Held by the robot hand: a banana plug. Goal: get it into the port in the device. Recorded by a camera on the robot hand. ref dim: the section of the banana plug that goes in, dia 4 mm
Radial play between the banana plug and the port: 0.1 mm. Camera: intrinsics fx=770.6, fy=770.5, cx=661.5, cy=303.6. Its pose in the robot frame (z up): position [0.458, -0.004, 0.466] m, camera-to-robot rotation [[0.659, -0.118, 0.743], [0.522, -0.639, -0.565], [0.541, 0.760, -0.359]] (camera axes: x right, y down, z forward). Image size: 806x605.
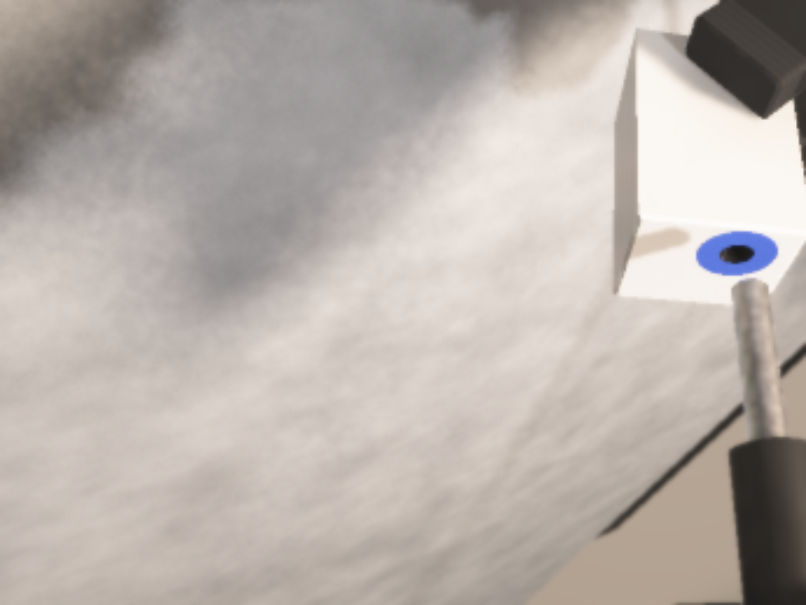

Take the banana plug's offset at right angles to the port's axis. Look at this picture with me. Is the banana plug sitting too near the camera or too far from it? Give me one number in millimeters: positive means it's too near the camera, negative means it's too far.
+7.0 mm

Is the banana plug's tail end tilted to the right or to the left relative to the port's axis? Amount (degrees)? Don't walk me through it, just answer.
2° right

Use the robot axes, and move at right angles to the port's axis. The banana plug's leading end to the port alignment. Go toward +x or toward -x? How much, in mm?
4.1 mm +x

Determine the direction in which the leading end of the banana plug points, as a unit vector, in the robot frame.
[0.40, 0.28, -0.87]

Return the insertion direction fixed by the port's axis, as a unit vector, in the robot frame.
[0.45, 0.27, -0.85]

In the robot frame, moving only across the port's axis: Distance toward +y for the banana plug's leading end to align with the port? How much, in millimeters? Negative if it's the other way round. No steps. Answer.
-5.7

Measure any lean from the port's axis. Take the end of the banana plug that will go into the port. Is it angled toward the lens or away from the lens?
Toward the lens

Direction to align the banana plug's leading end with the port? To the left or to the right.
Left

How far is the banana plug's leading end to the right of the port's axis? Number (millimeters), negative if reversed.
1.0
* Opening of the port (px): (736,254)
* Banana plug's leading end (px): (748,284)
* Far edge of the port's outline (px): (737,263)
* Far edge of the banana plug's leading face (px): (749,290)
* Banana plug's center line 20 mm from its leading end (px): (772,470)
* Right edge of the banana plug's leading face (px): (762,282)
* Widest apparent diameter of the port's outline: 35 px
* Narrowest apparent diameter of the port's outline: 19 px
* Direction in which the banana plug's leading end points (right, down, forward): [-0.06, -0.89, 0.45]
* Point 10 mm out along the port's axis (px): (743,328)
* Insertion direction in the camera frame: [-0.03, -0.87, 0.48]

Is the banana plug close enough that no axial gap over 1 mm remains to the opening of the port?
No
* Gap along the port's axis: 8.3 mm
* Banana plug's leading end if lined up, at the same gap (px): (742,315)
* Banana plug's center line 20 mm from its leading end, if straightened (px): (766,468)
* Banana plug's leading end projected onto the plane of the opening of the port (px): (742,220)
